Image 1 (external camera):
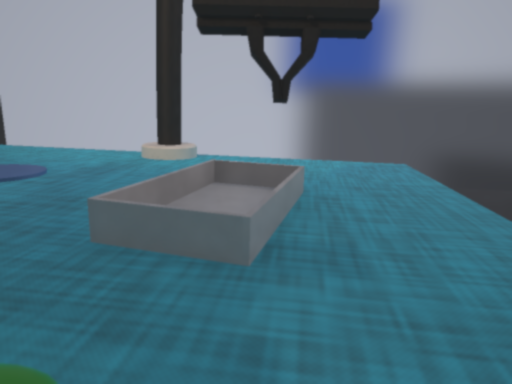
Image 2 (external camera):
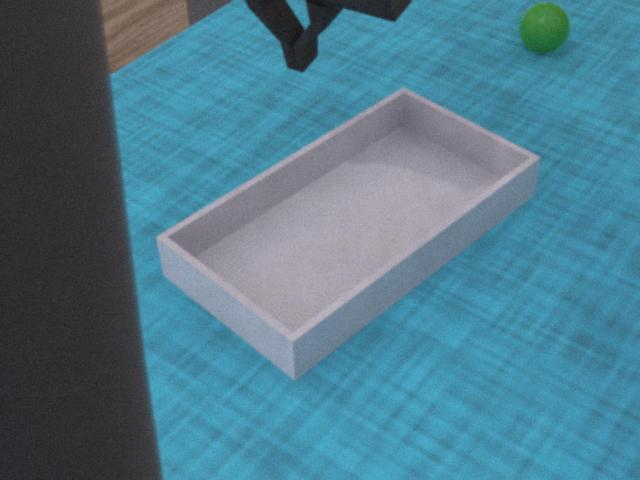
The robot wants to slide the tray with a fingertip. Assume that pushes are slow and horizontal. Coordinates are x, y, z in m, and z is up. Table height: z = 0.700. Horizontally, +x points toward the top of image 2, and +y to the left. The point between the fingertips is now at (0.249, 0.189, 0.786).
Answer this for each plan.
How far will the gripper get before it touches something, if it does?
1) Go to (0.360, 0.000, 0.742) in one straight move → All the way
